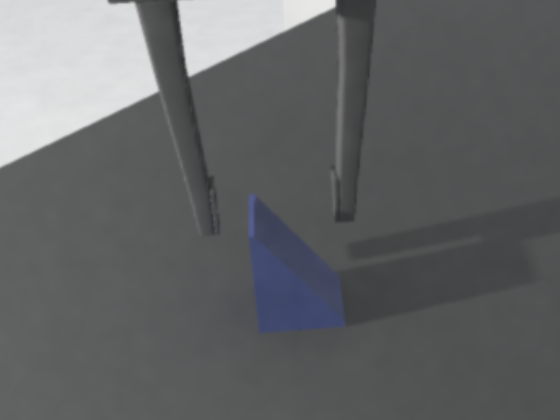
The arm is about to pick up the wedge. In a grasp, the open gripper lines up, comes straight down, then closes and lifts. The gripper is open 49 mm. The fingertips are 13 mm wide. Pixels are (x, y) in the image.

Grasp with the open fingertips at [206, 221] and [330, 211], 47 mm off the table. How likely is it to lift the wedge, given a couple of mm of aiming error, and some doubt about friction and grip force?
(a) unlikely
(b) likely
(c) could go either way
c
